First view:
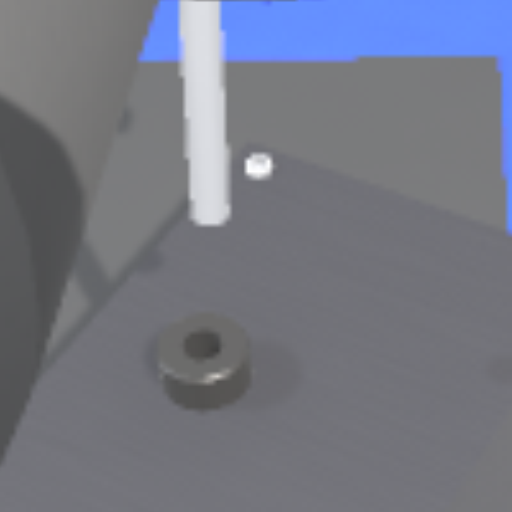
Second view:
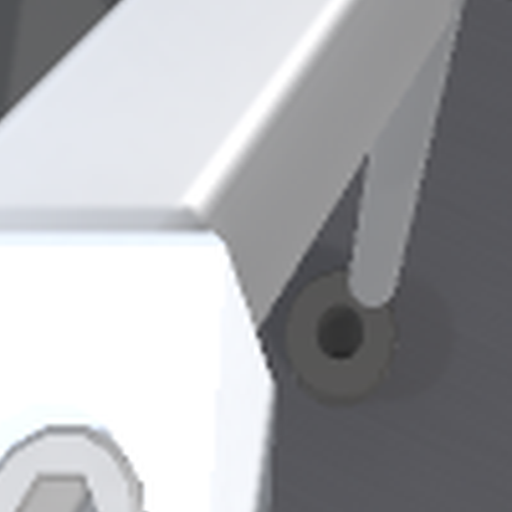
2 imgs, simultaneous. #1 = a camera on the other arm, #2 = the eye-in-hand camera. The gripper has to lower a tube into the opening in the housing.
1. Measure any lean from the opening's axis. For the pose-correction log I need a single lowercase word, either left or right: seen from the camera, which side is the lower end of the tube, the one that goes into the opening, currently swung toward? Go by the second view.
left
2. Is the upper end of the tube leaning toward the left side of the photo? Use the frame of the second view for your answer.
No
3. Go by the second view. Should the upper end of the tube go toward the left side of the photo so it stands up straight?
Yes
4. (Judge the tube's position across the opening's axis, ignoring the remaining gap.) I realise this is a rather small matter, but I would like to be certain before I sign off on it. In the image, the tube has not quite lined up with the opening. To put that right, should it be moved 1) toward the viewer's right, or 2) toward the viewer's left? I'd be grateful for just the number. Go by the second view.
2
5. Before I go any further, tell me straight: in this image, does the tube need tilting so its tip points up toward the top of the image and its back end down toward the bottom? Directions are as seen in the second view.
Yes
